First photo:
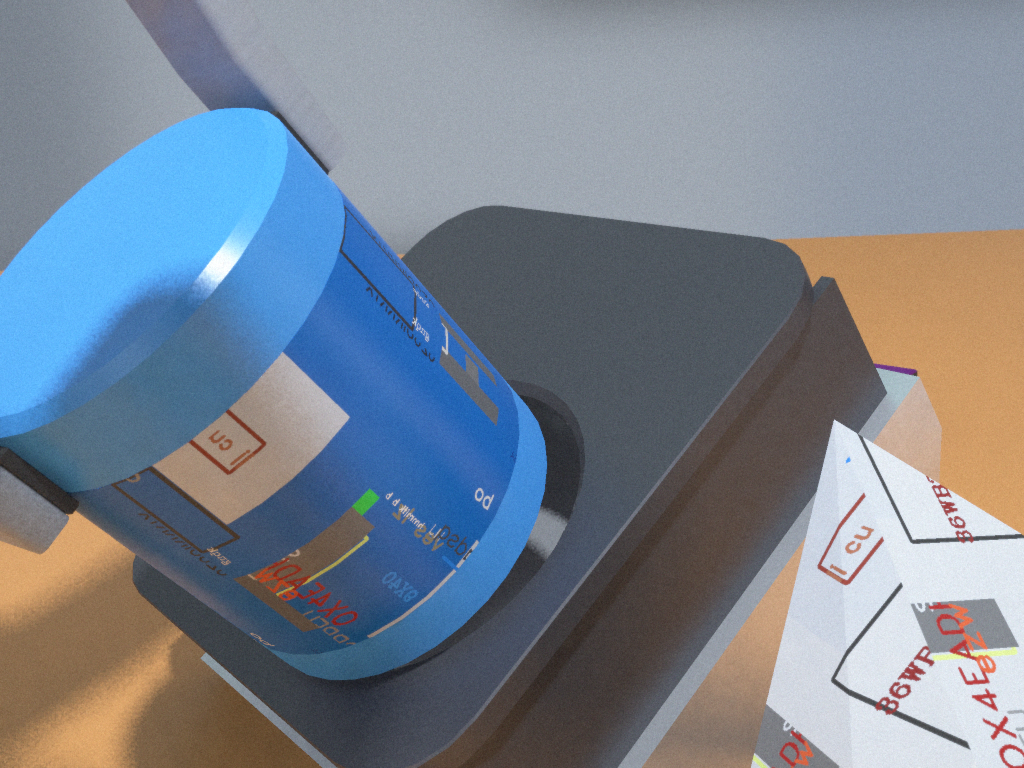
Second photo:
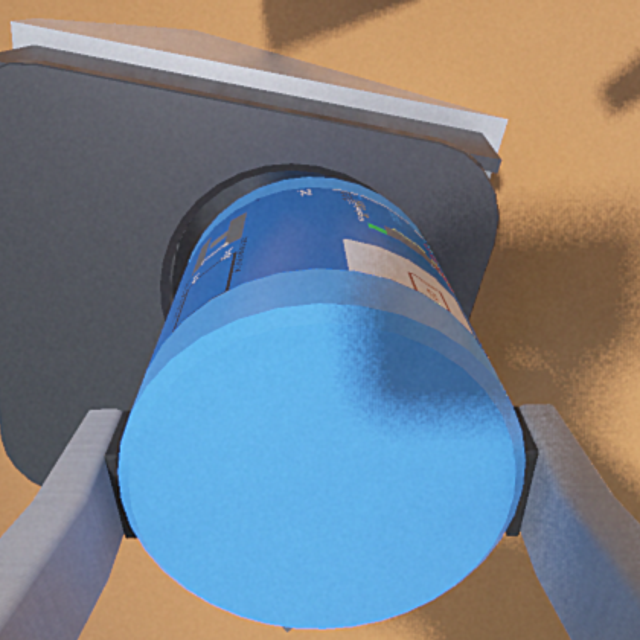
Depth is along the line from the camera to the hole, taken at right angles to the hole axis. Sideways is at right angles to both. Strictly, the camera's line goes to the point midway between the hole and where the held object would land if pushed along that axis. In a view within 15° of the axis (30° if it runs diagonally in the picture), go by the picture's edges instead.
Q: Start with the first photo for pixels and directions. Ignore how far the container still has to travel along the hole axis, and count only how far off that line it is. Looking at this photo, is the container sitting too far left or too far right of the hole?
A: It's sitting too far left.

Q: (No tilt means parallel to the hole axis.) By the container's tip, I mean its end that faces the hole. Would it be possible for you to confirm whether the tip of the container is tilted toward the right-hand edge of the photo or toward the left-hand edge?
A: It is tilted toward the right-hand edge.

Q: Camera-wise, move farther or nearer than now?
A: Farther

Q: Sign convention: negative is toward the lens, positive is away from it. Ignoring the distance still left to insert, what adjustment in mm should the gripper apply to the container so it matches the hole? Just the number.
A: 2.6

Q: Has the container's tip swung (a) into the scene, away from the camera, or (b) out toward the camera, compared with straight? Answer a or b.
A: a

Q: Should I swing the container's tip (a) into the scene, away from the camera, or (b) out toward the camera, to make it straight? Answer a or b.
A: b
